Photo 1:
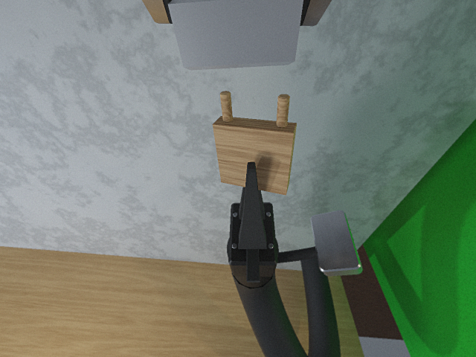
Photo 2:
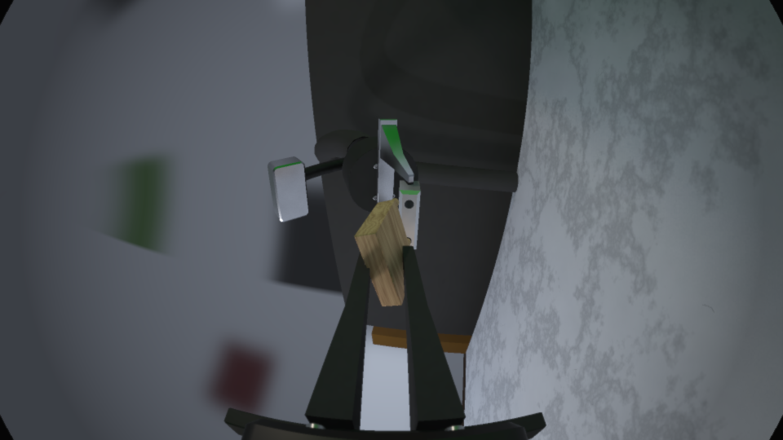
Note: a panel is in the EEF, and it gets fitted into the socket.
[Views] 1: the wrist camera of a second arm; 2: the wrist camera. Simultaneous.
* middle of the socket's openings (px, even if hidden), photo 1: (237, 63)
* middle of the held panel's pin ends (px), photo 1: (253, 93)
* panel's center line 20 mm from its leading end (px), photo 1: (253, 130)
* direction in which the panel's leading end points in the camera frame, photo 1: [-0.06, -0.77, -0.64]
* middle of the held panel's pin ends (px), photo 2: (401, 222)
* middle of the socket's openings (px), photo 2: (408, 223)
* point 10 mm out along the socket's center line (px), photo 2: (408, 229)
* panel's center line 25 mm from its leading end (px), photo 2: (393, 239)
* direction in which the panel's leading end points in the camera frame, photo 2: [0.22, -0.43, 0.88]
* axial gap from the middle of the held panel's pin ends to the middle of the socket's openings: 12.7 mm
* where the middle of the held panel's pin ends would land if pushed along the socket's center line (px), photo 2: (401, 214)
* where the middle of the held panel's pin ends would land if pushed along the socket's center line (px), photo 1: (253, 66)
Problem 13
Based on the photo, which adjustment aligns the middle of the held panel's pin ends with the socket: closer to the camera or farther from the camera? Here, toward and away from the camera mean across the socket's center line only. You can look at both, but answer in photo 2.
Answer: farther
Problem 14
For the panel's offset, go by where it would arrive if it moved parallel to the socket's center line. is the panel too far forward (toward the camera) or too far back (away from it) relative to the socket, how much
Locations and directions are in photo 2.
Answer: too far forward, 7.4 mm
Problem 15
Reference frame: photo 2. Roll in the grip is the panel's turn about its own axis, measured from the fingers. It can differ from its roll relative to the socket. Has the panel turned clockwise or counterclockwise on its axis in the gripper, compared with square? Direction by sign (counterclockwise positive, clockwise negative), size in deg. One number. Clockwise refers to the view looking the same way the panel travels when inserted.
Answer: +18
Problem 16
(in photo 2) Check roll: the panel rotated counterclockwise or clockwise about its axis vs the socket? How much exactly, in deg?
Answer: 18° counterclockwise
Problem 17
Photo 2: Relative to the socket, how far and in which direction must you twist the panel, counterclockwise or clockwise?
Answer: Twist it 18° clockwise.
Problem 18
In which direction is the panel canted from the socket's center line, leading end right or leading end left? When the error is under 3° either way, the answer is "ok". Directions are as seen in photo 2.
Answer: right
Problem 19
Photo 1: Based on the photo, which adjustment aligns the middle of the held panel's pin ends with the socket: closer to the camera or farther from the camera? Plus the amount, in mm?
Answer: 5.3 mm farther
